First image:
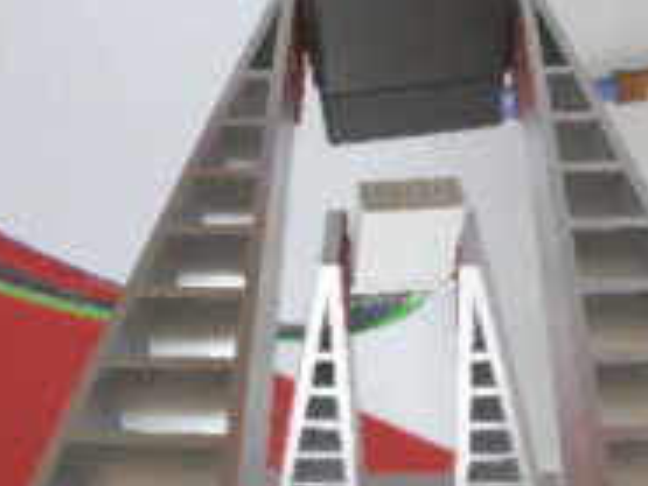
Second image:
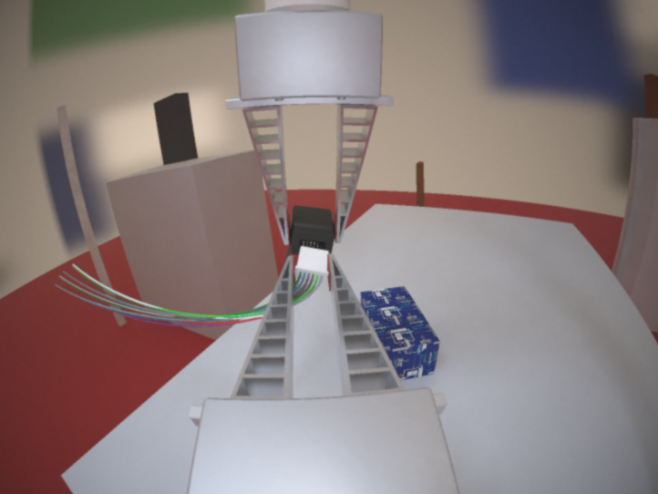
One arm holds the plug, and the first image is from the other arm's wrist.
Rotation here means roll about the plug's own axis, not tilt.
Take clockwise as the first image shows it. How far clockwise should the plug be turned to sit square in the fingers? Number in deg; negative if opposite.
+11.2
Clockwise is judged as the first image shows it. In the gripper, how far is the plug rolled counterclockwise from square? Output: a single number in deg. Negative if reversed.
+11.2
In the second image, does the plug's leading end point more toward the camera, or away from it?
away
